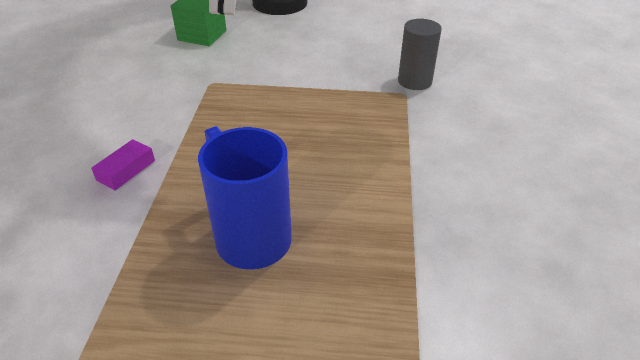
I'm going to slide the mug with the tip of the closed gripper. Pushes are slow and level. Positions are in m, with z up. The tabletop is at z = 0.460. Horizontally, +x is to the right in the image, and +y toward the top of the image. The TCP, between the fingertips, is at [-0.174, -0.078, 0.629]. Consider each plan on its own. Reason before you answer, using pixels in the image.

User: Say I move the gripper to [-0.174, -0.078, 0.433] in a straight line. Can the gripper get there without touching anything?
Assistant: Path of the gripper's tip: [221, 13] to [244, 185]
Height above the table: 0.169 m to -0.027 m
After 0.166 m, a finger hits the table at [239, 164].
Answer: No.

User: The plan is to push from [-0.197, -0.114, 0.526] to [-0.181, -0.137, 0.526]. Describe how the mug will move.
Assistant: Center of mass: [245, 199]
Path: [205, 137] to [219, 154]
Looking along the push, its line passes 0.001 m right of the center of mass.
That leaves almost no lever to turn it.
Answer: It slides along with almost no turn.

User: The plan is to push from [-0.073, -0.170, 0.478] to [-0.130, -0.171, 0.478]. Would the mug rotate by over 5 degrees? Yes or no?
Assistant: Center of mass: [245, 199]
Path: [341, 219] to [277, 220]
Looking along the push, its line passes 0.001 m right of the center of mass.
That leaves almost no lever to turn it.
Answer: No

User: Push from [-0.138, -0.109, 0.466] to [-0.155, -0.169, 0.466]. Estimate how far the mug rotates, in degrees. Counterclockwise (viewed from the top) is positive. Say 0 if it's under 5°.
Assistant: Center of mass: [245, 199]
Path: [273, 183] to [251, 227]
The line of the push goes through the center of mass.
That leaves almost no lever to turn it.
Answer: 0

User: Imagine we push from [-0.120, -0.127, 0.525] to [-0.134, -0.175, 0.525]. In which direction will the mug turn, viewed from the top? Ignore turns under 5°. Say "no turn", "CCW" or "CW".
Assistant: Center of mass: [245, 199]
Path: [288, 148] to [269, 184]
Looking along the push, its line passes 0.022 m left of the center of mass.
Pushing on the left turns it clockwise.
Answer: CW

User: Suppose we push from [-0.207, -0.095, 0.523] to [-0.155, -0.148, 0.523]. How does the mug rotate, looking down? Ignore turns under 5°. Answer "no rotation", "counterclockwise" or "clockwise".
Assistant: Center of mass: [245, 199]
Path: [198, 127] to [247, 164]
Looking along the push, its line passes 0.018 m left of the center of mass.
Pushing on the left turns it clockwise.
Answer: clockwise
